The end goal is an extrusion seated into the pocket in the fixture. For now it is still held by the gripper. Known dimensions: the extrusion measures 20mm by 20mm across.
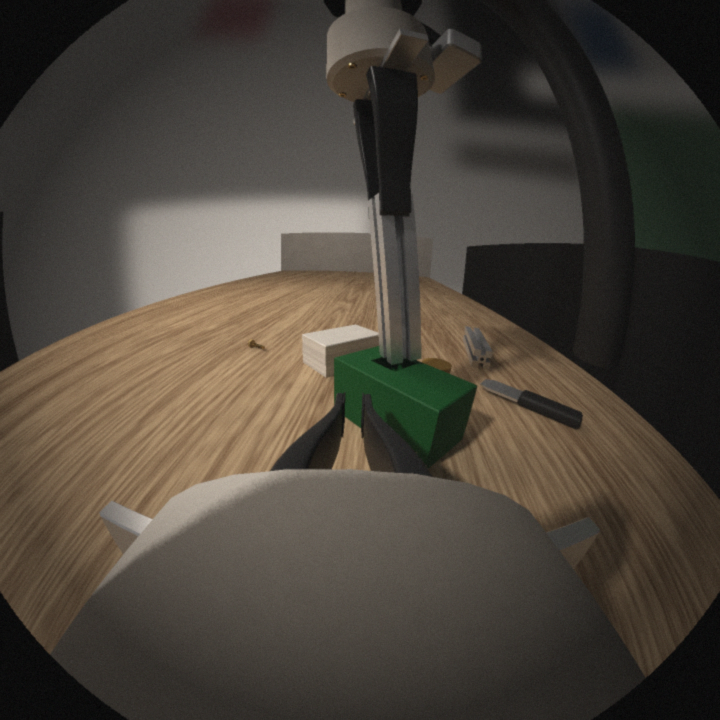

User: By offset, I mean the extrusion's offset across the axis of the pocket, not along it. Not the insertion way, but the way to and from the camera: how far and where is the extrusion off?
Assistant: 4.6 mm too far from the camera

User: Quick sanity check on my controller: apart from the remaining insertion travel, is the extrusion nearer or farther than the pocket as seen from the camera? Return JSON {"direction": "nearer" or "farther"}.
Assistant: {"direction": "farther"}

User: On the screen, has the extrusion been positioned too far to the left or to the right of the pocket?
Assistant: It has been positioned too far to the right.

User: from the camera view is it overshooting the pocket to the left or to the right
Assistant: to the right

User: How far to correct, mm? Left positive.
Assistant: 3.6 mm

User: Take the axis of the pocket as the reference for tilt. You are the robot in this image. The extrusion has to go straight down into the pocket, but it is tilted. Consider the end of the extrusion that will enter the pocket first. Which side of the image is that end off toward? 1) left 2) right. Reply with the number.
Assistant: 2

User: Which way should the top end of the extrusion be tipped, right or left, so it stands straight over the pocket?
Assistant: It should be tipped right.

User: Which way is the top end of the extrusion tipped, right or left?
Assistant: It's tipped left.

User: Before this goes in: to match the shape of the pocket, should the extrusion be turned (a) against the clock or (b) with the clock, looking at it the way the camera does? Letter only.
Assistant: a

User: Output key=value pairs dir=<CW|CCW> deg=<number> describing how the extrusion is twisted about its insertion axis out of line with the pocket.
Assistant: dir=CW deg=25
